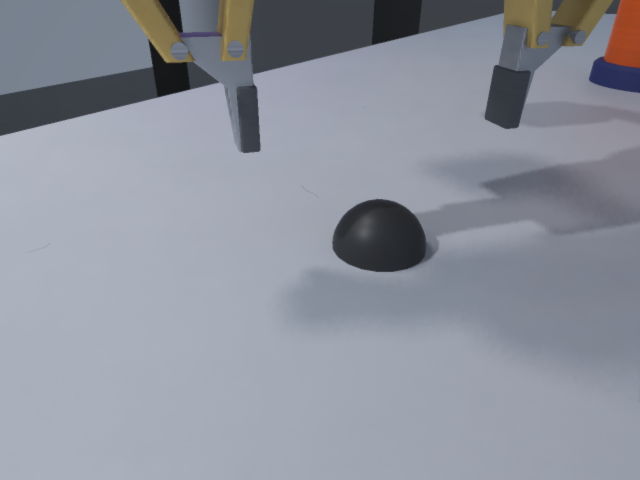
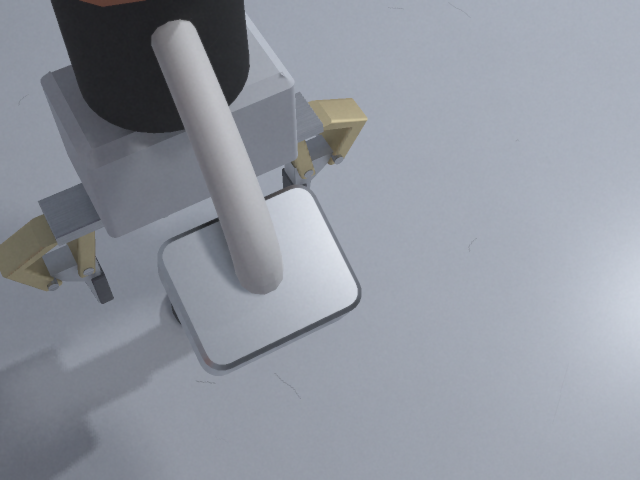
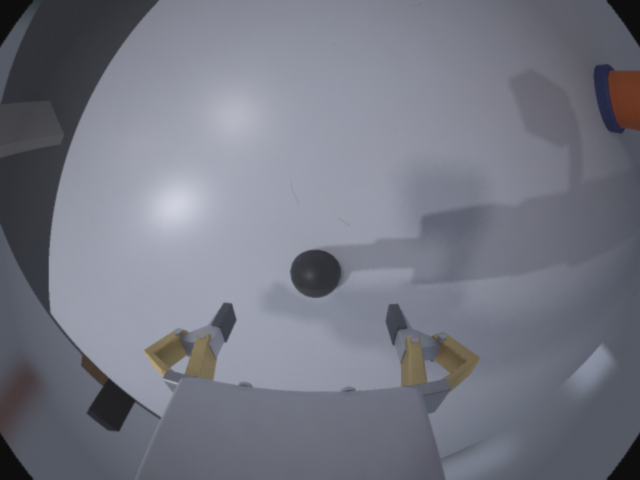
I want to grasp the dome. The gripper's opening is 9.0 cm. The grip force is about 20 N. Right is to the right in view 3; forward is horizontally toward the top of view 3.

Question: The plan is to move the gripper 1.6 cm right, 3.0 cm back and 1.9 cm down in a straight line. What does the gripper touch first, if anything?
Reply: Nothing
